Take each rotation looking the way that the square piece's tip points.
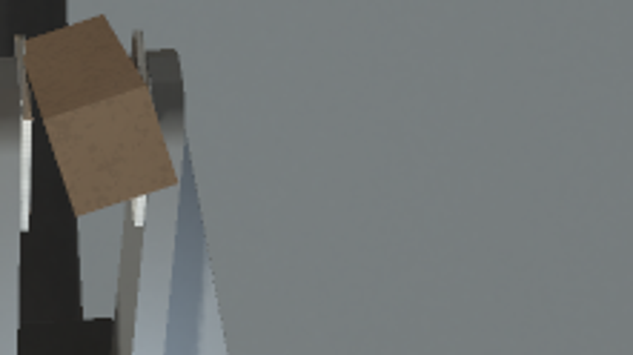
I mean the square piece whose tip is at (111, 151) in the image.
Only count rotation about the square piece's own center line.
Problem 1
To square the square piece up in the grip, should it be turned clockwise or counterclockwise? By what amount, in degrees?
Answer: 17° counterclockwise
